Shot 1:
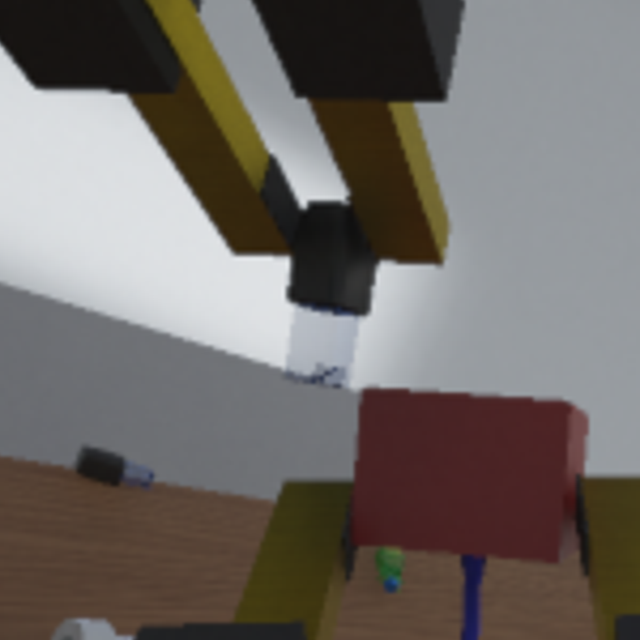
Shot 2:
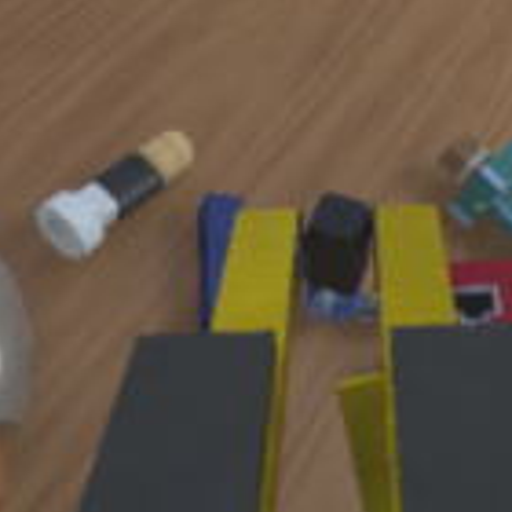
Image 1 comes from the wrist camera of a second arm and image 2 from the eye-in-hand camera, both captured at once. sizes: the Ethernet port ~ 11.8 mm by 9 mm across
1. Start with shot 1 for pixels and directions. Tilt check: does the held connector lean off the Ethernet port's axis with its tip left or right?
Left
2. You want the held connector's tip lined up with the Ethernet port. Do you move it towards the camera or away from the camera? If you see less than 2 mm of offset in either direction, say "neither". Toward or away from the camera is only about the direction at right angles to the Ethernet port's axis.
Towards
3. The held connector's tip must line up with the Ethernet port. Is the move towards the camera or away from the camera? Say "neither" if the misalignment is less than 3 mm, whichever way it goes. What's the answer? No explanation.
Towards
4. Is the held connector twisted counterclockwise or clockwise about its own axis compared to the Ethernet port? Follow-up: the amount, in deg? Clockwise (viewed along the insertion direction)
20° clockwise
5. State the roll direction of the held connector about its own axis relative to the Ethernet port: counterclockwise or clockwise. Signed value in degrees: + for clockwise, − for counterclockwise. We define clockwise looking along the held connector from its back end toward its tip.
20
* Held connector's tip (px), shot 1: (316, 384)
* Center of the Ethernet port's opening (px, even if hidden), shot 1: (486, 401)
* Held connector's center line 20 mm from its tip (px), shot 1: (331, 285)
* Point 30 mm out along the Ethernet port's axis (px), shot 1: (498, 249)
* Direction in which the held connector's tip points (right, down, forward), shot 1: [-0.16, 0.99, 0.03]
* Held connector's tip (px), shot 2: (334, 306)
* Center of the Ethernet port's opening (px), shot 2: (472, 301)
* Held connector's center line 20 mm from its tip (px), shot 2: (336, 257)
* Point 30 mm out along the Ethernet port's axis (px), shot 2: (481, 226)
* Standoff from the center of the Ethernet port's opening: 1.1 mm
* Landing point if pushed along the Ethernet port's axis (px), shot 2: (334, 308)
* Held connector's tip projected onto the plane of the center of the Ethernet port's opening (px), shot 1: (315, 389)
